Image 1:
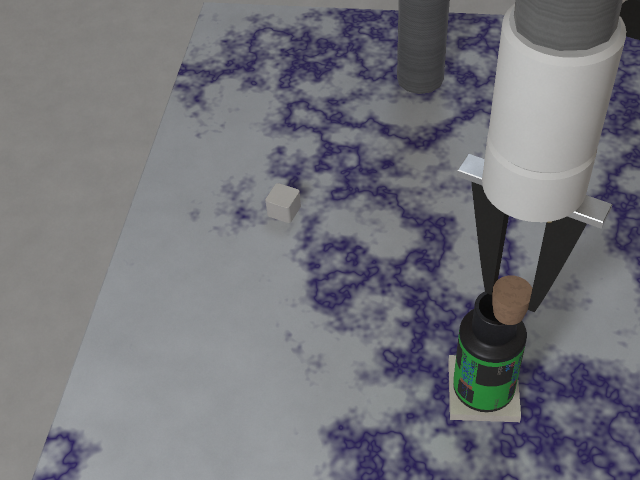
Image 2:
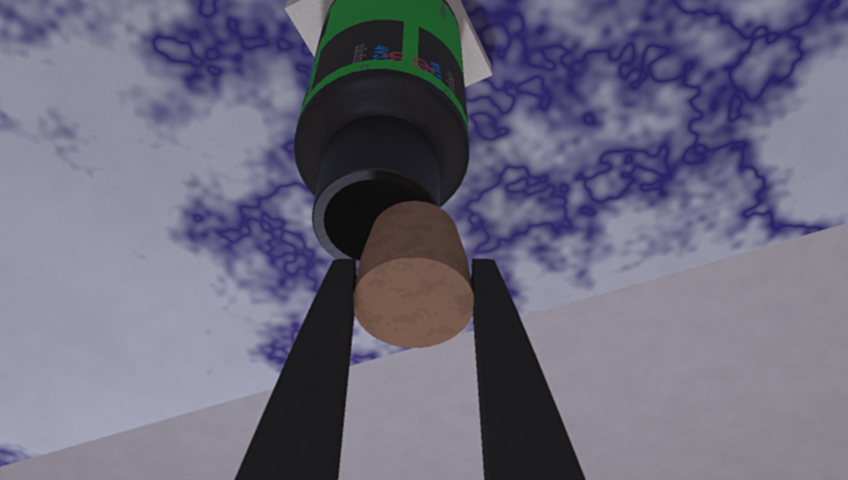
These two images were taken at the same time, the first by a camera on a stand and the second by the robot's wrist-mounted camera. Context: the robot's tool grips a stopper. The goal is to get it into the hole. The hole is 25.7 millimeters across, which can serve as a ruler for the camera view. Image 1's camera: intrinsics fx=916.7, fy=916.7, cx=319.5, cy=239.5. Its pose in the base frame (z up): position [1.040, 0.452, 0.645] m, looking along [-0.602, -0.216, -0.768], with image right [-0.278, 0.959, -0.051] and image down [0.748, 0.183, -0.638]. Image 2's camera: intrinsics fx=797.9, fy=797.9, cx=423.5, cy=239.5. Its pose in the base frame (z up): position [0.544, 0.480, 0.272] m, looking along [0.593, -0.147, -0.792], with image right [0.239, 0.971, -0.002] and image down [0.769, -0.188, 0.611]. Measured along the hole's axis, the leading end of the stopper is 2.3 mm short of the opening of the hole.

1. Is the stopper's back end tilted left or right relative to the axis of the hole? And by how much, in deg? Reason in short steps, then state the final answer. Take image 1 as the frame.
Leading end at (508, 312)
20 mm back along its center line: (512, 295)
If it were straight, that would be at (512, 295)
The difference has a component of 0.1 px right
At about 1.51 px/mm, that's 0.1 / 1.51 = 0.1 mm
Its back end leans asin(0.1 / 20) = 0° that way
=> 0°

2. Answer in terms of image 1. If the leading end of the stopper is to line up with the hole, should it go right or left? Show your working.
Leading end at (508, 312), hole at (497, 306)
Gap along the axis ≈ 2.3 mm
Pushed straight in, it lands at (508, 314)
Its miss has a component of 12.4 px right
Scale that way ≈ 1.46 px/mm
Offset = 12.4 / 1.46 = 8.5 mm
=> Left

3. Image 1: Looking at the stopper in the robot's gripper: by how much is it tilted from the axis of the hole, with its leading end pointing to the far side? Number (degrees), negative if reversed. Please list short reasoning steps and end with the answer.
If it were straight, the stopper would be seen about 36° from end-on
It's seen about 36° from end-on
Its back end leans 36 - 36 = 0°
=> 0

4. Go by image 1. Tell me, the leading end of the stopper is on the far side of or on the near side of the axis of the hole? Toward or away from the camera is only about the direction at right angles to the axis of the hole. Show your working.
Image 1: leading end at (508, 312), hole at (497, 306)
Image 2: leading end at (414, 236), hole at (376, 223)
Let g be the gap along the axis, d the offset away from image 1's camera, and s the offset to the right in image 1
s ≈ 8.5 mm
In image 1 it looks -2.5 mm out along the axis: 0.59 g + 0.81 d - 0.01 s = -2.5
In image 2 it looks 2.5 mm out along the axis: 0.6 g - 0.75 d - 0.28 s = 2.5
Solving: g = 2.3 mm, d = -4.7 mm
=> Near side
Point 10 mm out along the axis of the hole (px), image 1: (498, 298)
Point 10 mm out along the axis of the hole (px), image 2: (374, 248)
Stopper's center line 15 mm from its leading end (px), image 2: (413, 276)
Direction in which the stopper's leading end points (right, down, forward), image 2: [0.00, -0.61, 0.79]
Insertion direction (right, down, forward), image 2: [0.00, -0.61, 0.79]
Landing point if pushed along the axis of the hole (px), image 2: (414, 230)
